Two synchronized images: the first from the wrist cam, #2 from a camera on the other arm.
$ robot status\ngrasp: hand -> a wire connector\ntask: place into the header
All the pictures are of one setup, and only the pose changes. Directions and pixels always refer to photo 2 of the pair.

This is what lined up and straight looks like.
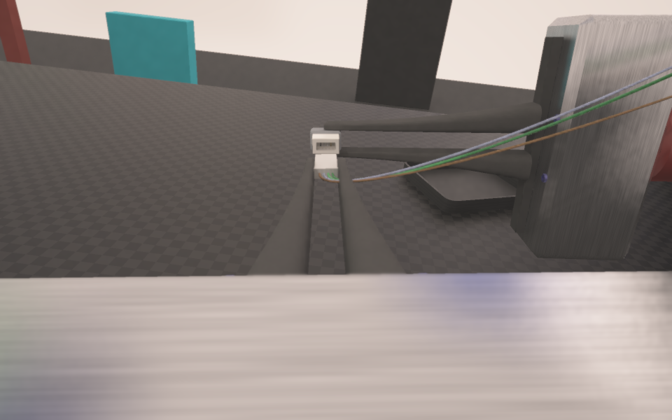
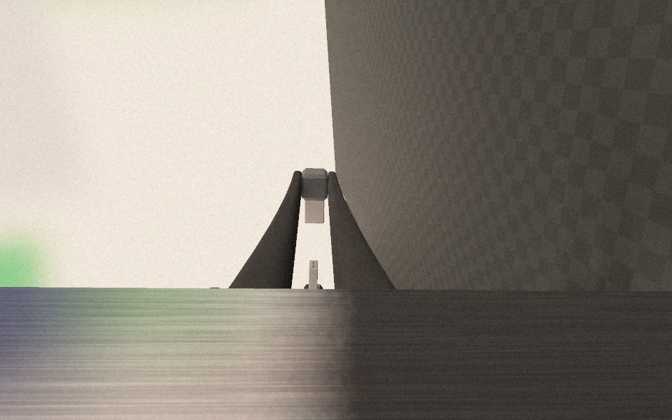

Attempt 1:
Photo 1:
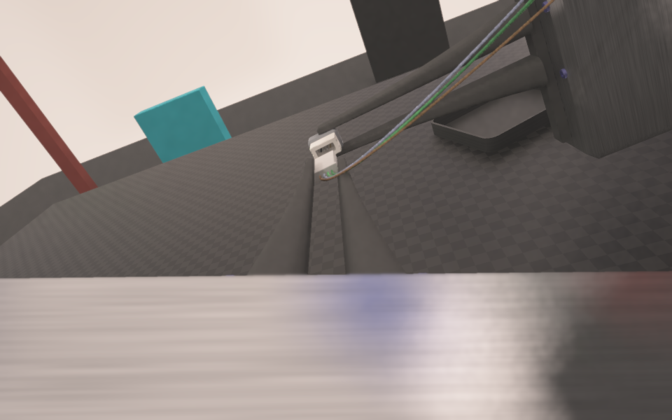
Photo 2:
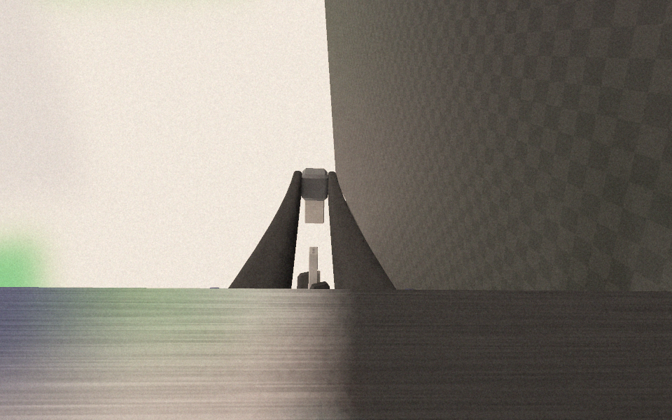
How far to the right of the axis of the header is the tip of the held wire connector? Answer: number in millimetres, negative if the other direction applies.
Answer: -0.1
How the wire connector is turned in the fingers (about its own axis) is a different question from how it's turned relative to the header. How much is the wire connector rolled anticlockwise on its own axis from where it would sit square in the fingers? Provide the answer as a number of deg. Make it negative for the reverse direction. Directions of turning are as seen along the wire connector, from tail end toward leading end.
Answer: +27
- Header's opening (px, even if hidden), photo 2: [314, 218]
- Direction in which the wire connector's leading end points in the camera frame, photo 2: [0.03, -0.96, -0.27]

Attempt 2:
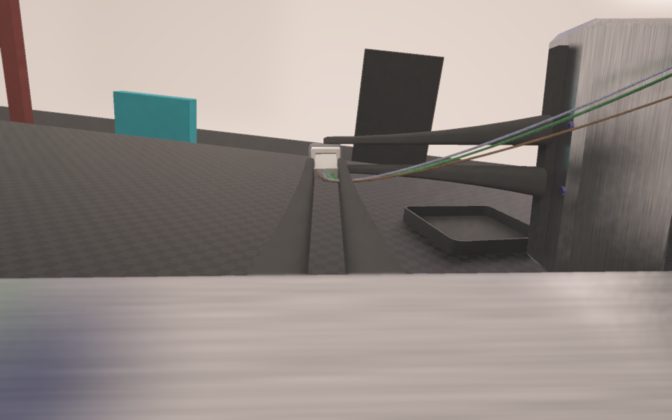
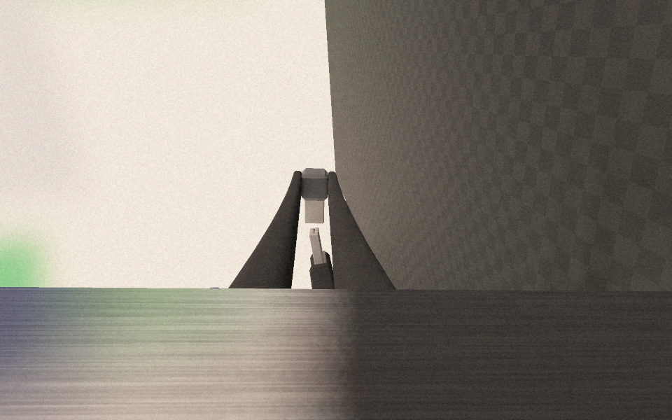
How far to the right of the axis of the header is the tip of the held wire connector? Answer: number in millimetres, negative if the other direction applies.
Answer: -0.1
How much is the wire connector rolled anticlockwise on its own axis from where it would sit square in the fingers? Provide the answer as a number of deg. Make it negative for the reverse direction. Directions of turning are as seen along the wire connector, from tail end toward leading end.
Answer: 0
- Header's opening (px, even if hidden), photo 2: [314, 218]
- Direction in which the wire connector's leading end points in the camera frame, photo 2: [-0.16, -0.94, -0.29]

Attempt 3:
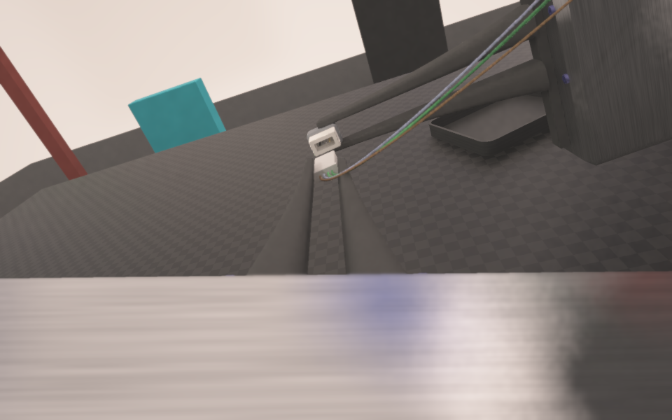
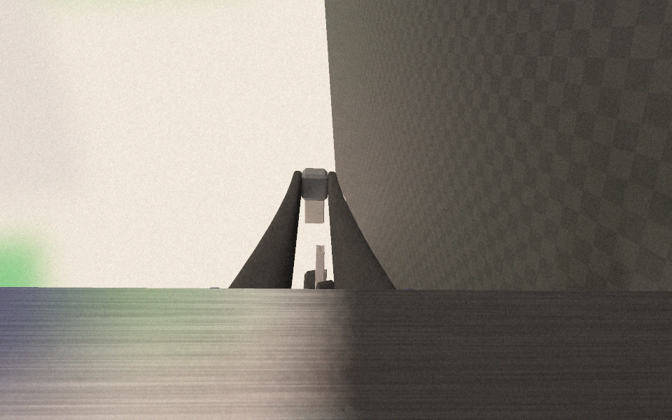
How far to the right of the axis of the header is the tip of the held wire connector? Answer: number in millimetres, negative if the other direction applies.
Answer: +3.3
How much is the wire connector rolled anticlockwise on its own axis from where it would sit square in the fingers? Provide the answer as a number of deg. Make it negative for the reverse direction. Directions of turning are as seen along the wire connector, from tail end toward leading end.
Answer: +24
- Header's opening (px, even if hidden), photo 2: [314, 218]
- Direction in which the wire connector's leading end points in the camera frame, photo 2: [0.03, -0.96, -0.28]

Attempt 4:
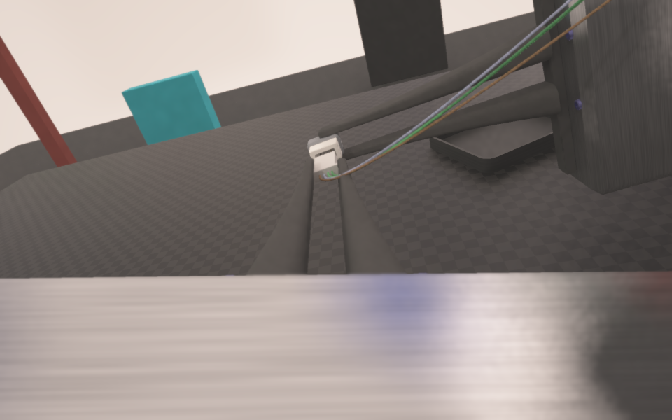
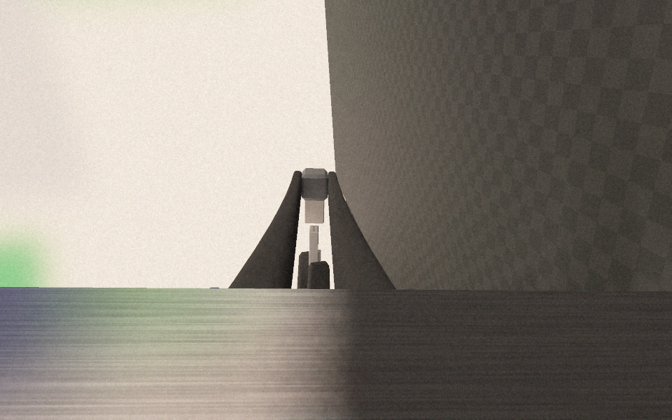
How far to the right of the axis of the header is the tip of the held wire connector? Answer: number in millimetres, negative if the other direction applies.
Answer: 0.0
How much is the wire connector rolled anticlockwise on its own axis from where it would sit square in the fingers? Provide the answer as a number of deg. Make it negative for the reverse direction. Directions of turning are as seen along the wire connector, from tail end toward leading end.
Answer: +20
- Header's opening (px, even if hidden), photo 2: [314, 218]
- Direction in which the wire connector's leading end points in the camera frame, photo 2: [0.03, -0.96, -0.28]

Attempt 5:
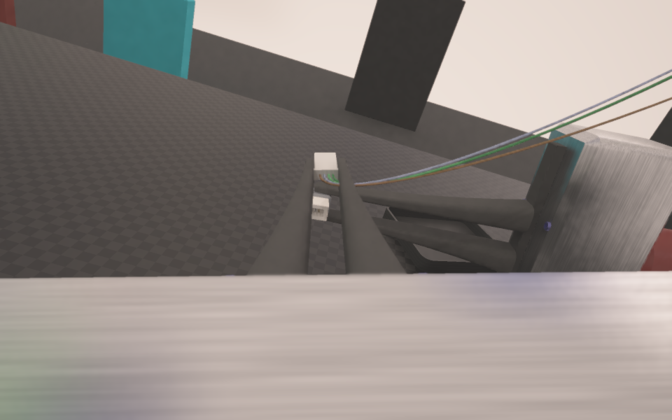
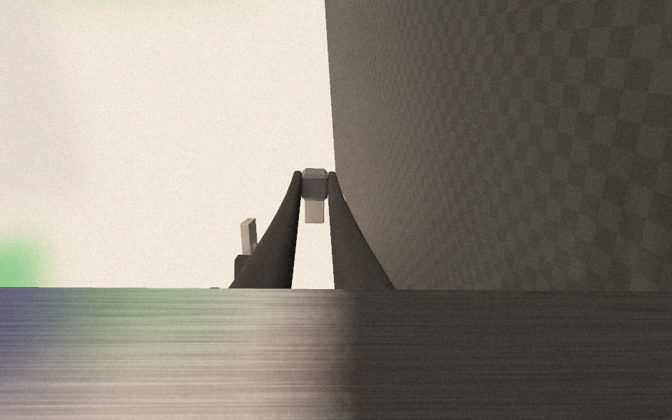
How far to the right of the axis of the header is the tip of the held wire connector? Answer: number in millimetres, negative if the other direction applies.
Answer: -32.7
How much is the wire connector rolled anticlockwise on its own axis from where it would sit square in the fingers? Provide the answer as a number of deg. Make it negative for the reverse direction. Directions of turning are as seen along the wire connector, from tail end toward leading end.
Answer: 0
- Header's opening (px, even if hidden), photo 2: [314, 218]
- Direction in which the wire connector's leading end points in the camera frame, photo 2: [-0.02, -0.97, -0.25]
